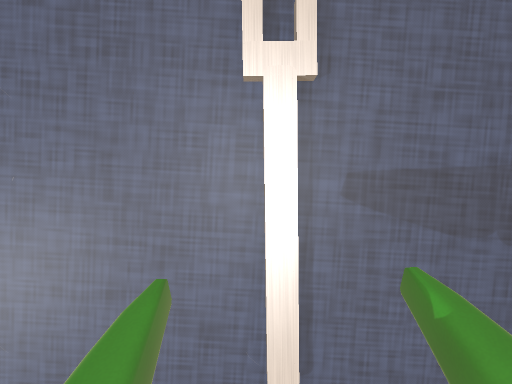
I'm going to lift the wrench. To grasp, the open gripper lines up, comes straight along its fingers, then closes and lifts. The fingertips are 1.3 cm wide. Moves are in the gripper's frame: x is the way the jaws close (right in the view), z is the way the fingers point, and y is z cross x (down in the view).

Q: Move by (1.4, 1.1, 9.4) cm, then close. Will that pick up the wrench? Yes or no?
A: Yes

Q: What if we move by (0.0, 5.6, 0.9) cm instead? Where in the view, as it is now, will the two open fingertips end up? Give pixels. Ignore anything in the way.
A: (193, 365) and (372, 356)

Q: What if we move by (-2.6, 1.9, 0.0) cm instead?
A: (109, 329) and (325, 319)

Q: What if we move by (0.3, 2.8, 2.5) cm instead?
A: (197, 292) and (375, 284)

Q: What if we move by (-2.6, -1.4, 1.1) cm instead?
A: (97, 240) and (324, 230)
